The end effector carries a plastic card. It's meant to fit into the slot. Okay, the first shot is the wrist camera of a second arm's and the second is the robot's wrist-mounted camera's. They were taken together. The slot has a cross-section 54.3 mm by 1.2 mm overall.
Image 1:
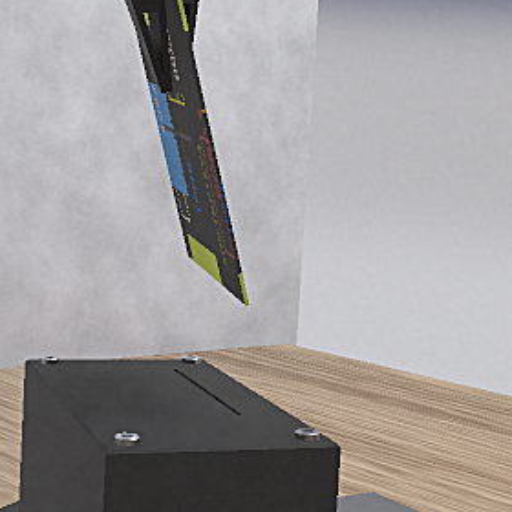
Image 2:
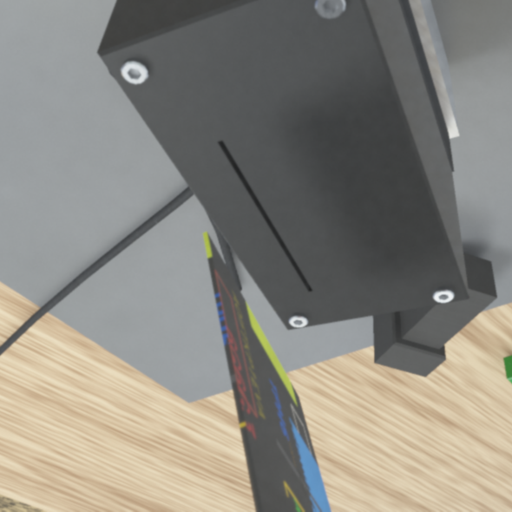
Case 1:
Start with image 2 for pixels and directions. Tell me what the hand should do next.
Swing the plastic card's rear end 14° to the left and 13° away from the viewer, pivoting on its tip. Turn it 3° anticlockwise, as seen from its rear end. Shift the plastic card 1.1 mm to the right. Then slide it straight in.
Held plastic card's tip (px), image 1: (216, 279)
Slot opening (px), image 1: (205, 390)
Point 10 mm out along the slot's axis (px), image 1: (207, 350)
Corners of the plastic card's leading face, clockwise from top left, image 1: (189, 257), (192, 256), (247, 303), (243, 304)
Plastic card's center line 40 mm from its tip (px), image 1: (180, 119)
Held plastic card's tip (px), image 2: (256, 323)
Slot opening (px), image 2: (270, 224)
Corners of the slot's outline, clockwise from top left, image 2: (219, 145), (224, 144), (311, 288), (307, 289)
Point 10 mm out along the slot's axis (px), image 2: (267, 257)
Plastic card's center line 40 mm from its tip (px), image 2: (297, 490)
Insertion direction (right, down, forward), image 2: [0.09, -0.77, 0.64]
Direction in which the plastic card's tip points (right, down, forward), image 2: [-0.16, -0.61, 0.77]
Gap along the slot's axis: 27.7 mm
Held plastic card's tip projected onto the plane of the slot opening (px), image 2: (265, 225)
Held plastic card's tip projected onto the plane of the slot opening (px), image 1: (209, 390)
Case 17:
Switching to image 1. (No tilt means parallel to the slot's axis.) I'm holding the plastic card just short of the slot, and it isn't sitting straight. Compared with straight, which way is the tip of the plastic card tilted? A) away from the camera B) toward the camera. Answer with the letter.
A
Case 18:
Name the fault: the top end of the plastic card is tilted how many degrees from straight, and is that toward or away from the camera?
10 degrees toward the camera
